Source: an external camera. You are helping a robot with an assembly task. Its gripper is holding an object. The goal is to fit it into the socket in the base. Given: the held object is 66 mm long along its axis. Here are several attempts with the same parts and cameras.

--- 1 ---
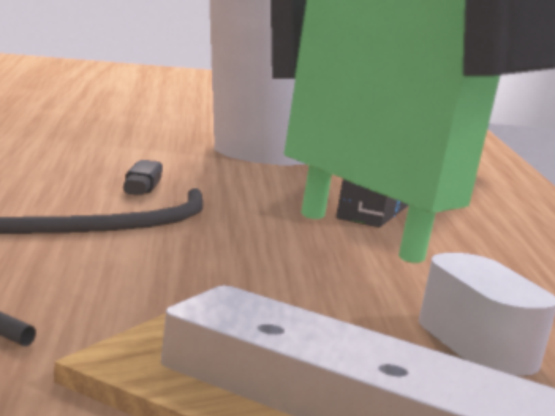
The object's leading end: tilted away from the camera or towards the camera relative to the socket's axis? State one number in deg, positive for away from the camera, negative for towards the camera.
+2
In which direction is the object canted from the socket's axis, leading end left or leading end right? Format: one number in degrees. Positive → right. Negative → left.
-1

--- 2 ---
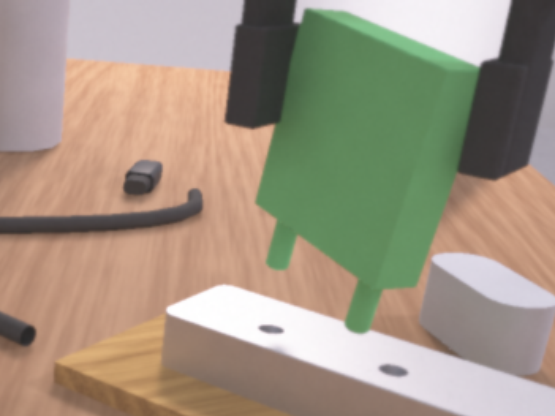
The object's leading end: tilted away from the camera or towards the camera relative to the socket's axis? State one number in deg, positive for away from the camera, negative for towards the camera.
+4
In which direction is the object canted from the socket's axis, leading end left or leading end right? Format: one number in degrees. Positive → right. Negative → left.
-7
